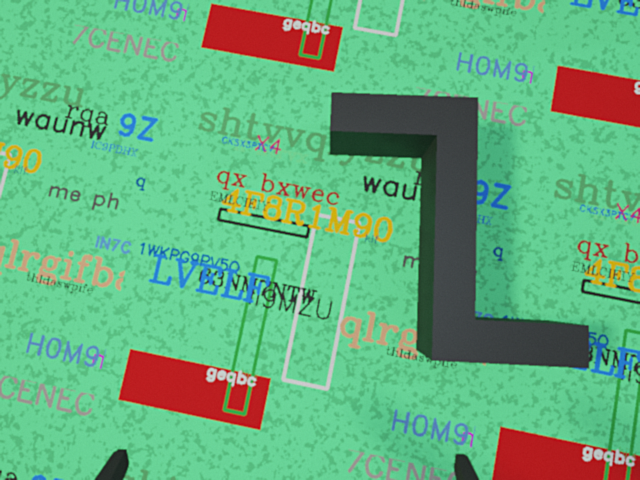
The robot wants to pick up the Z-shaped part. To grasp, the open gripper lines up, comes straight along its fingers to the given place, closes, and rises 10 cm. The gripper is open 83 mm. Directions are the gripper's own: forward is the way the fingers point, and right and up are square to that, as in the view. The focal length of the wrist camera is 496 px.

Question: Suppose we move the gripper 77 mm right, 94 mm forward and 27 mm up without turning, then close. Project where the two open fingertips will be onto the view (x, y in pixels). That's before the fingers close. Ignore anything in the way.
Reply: [394, 222] and [602, 223]

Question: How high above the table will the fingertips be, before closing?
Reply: 23 mm

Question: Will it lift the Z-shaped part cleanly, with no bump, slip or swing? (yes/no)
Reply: yes

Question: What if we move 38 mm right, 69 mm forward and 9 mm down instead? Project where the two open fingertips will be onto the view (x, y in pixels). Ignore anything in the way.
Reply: [295, 330] and [510, 332]

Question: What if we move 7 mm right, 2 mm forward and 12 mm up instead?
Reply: [151, 415] and [485, 419]

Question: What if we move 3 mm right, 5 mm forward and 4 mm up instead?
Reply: [145, 429] and [464, 433]

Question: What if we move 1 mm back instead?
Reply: [127, 456] and [455, 461]

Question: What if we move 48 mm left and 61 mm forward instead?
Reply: [62, 321] and [285, 323]

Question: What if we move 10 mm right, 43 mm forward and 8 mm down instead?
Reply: [207, 373] and [452, 376]
